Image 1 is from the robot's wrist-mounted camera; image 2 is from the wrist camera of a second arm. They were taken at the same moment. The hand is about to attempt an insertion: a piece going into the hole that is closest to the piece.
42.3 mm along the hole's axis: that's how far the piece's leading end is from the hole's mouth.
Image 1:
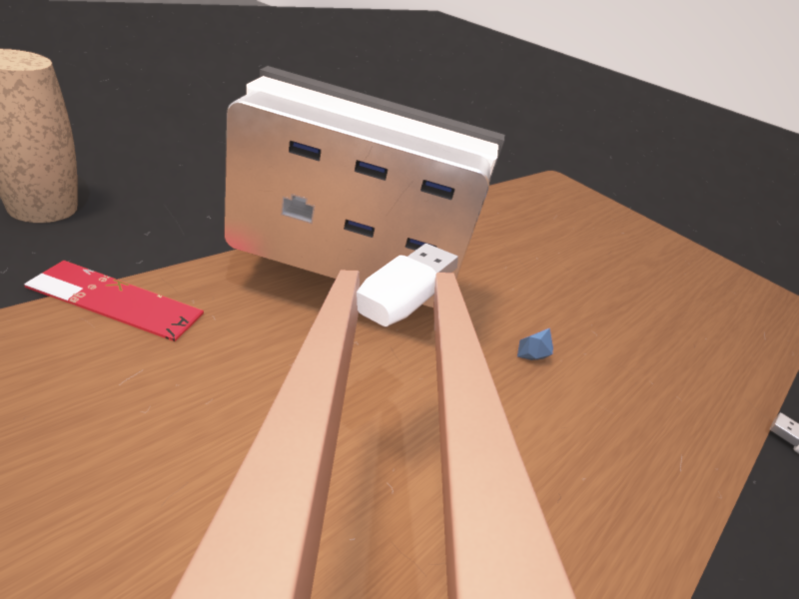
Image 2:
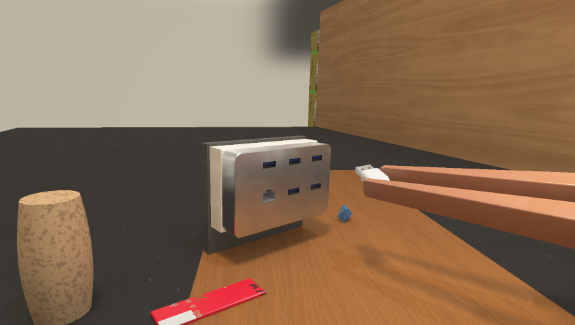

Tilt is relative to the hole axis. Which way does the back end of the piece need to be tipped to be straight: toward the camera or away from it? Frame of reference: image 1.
The back end needs to be tipped toward the camera.
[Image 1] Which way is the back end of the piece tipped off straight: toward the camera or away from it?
The back end is tipped away from the camera.
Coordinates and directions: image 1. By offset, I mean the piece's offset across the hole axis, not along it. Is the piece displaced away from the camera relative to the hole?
Yes
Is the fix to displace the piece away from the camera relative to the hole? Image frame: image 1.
No
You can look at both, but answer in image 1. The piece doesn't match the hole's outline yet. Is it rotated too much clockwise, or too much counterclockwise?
It's rotated too much counterclockwise.
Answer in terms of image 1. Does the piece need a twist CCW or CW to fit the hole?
It needs a 12° twist CW.
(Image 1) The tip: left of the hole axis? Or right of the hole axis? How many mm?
7.2 mm right
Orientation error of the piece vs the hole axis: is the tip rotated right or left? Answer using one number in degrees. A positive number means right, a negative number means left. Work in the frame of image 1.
27
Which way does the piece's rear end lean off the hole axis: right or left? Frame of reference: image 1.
Left
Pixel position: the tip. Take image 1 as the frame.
(441, 255)
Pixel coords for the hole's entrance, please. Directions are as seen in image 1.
(437, 189)
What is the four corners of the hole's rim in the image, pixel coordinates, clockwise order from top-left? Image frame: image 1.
(423, 179), (455, 188), (451, 200), (420, 191)
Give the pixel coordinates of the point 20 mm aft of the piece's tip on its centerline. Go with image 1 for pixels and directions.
(400, 287)
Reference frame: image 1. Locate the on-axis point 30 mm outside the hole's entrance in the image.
(426, 225)
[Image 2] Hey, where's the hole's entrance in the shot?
(317, 158)
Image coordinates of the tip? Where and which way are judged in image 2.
(362, 168)
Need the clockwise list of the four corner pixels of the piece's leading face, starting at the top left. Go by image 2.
(355, 167), (369, 164), (369, 169), (355, 172)
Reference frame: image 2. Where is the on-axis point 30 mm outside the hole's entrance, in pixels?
(344, 164)
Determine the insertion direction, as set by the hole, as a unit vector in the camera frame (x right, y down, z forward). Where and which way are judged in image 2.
[-0.66, -0.16, 0.74]
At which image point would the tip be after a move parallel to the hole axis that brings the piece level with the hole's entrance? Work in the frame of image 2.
(322, 159)
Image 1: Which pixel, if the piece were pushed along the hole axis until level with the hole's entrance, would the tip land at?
(454, 200)
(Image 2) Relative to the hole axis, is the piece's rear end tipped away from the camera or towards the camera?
Towards
